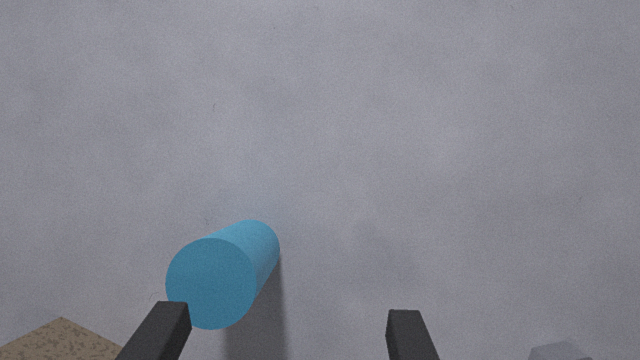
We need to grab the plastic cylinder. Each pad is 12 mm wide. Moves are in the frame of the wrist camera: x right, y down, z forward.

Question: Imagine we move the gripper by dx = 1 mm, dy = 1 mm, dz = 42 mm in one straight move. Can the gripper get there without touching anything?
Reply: No.
